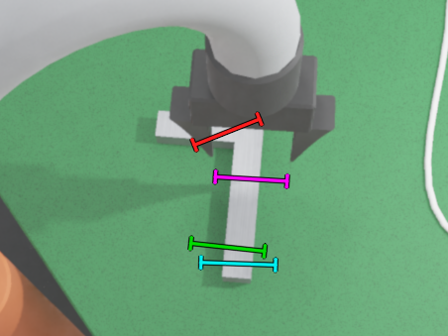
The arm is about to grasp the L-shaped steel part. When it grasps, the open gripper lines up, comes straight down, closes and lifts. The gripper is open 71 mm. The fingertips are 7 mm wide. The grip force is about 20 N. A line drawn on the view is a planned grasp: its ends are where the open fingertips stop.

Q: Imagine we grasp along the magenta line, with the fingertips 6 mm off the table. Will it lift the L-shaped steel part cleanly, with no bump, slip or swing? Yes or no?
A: Yes
